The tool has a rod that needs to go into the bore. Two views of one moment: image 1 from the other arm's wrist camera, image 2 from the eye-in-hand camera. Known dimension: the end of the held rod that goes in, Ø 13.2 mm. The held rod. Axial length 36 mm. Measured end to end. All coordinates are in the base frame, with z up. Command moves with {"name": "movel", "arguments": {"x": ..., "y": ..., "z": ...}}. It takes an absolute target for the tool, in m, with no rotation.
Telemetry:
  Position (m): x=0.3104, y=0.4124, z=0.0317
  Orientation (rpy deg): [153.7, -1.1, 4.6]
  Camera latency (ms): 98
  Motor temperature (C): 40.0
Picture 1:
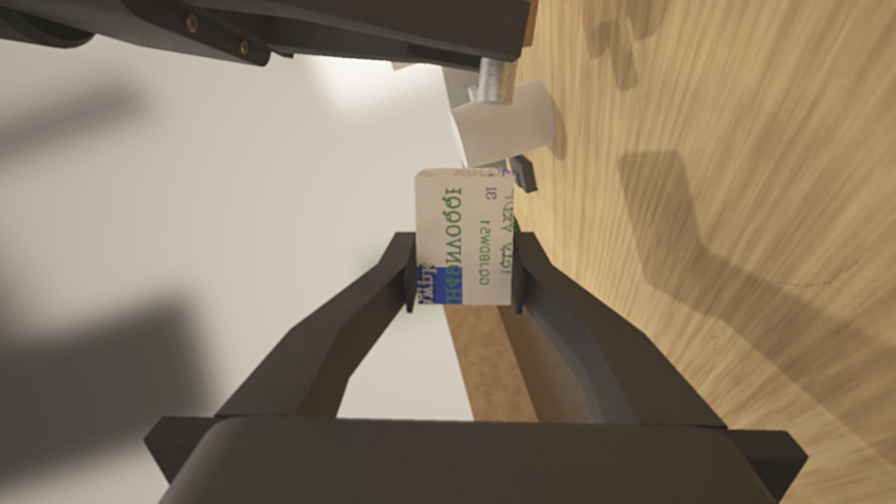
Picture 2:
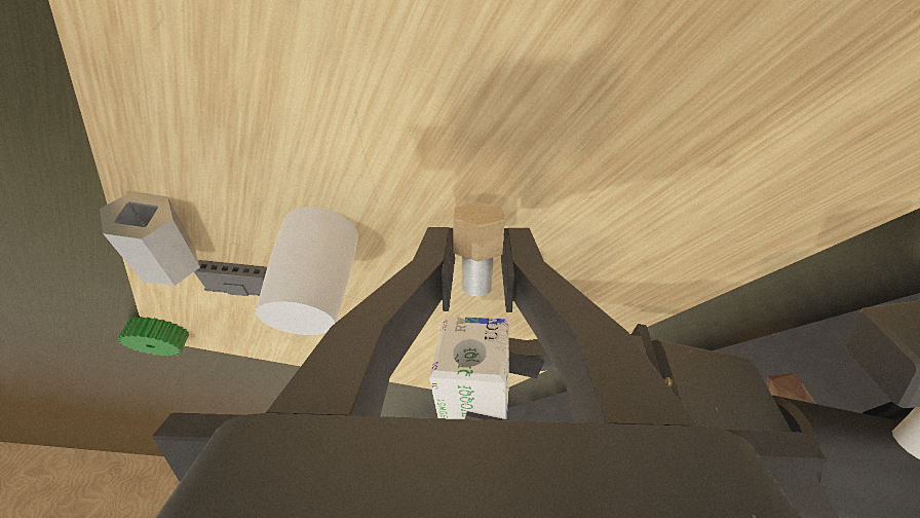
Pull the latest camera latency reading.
98 ms
